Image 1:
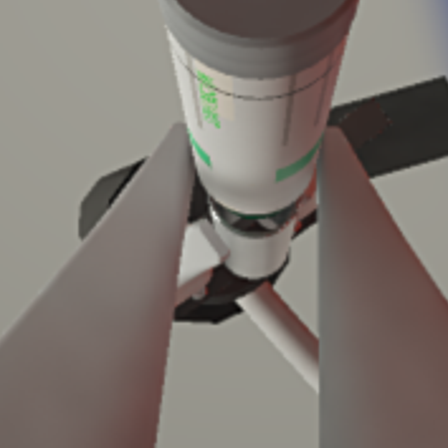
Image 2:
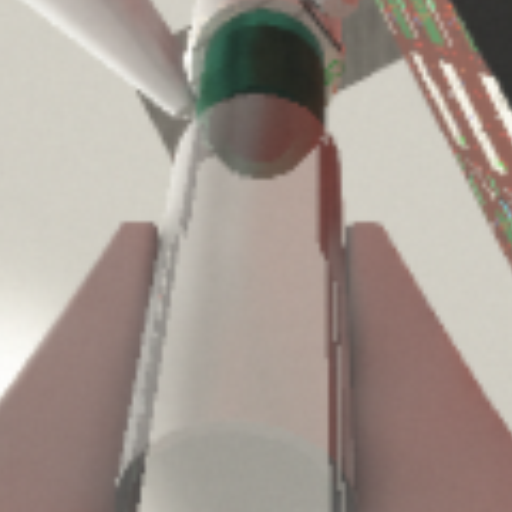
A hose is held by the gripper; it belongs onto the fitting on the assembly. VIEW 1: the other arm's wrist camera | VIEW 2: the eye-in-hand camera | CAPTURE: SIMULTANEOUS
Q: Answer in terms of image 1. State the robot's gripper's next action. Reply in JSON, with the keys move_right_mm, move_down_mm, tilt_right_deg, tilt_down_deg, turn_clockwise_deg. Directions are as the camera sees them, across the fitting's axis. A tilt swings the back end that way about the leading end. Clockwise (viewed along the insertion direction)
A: {"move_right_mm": 0.1, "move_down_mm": 0.1, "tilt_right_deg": 0, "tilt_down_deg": 0, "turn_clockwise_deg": 0}
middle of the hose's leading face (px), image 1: (254, 194)
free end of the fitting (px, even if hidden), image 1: (255, 185)
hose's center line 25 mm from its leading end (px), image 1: (254, 220)
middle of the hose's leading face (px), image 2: (257, 168)
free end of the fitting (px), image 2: (260, 132)
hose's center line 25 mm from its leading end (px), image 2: (249, 296)
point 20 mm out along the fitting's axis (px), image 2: (254, 223)
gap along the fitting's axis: 8.2 mm
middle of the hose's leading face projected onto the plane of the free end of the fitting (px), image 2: (260, 133)
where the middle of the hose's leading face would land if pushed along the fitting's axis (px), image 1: (254, 184)
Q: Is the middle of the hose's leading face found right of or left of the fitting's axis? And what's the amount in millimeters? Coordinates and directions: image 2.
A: 0.0 mm
